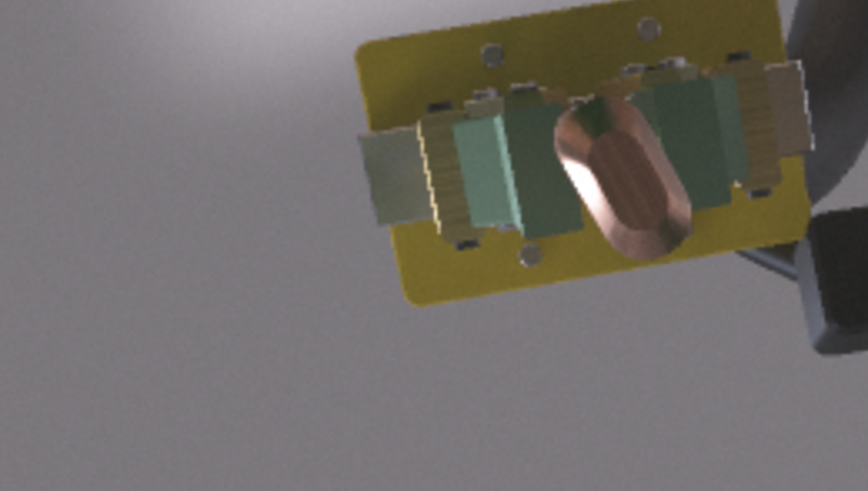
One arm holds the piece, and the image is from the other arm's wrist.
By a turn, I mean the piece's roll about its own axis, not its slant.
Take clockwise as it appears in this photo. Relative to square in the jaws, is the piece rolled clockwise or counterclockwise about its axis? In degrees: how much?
19.4° counterclockwise
